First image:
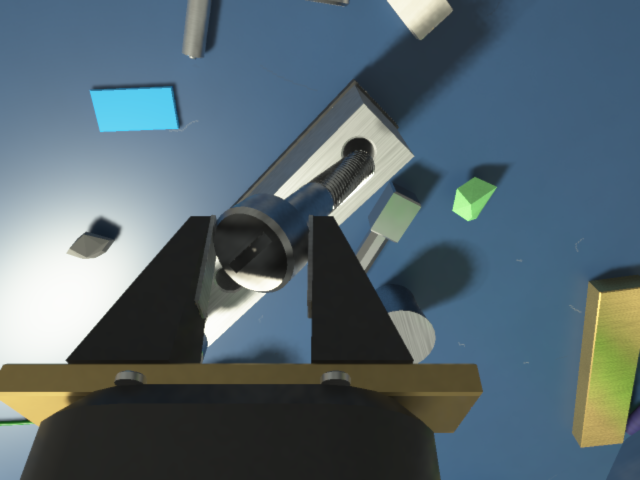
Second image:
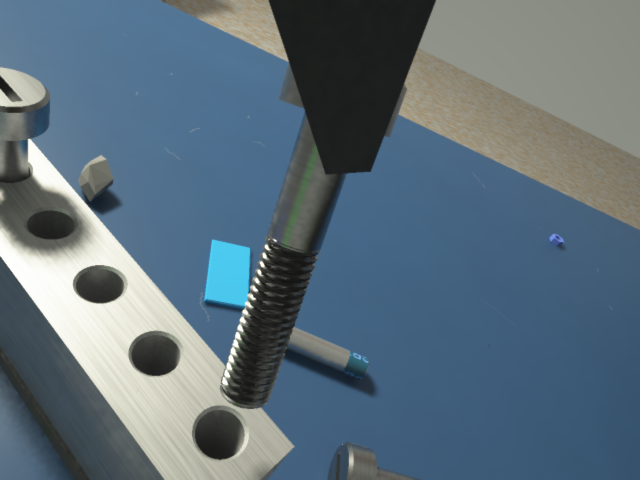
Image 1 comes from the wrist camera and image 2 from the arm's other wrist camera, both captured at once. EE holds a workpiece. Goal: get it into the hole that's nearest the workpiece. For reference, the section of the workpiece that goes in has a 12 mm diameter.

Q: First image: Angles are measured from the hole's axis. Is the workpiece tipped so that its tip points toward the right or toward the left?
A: Its tip points toward the right.
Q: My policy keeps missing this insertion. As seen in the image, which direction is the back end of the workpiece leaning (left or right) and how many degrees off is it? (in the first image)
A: Left, 24 degrees
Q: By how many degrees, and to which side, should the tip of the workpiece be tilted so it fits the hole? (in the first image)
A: 24° to the left
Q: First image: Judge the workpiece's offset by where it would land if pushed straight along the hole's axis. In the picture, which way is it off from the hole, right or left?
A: left
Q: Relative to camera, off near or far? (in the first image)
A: Near
